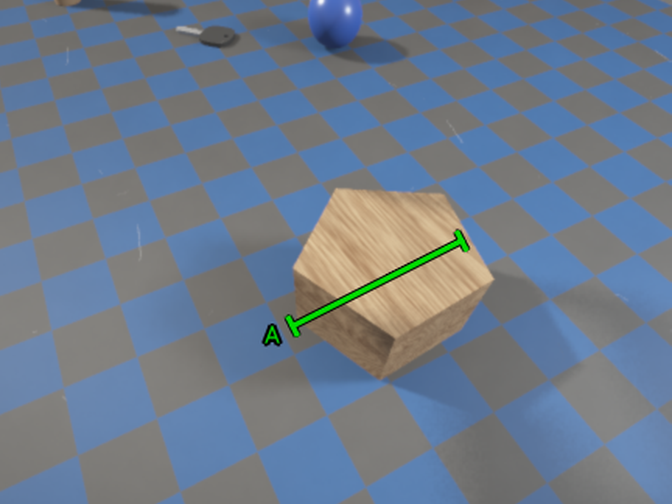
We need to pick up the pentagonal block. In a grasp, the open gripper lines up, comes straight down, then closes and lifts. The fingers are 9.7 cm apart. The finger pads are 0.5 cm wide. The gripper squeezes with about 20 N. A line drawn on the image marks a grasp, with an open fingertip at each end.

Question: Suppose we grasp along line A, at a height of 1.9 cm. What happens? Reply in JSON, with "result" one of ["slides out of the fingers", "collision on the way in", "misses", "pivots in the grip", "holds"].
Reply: {"result": "holds"}
